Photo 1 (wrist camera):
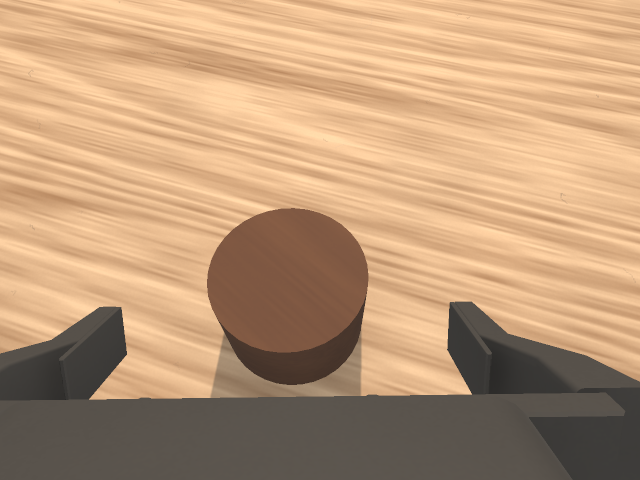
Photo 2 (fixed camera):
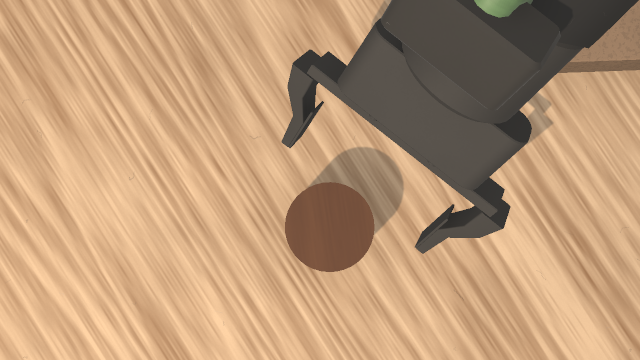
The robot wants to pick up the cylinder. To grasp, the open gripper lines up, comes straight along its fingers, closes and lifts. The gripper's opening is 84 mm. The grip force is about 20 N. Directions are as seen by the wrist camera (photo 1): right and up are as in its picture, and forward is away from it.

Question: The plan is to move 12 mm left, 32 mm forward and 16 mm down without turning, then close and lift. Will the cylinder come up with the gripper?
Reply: No
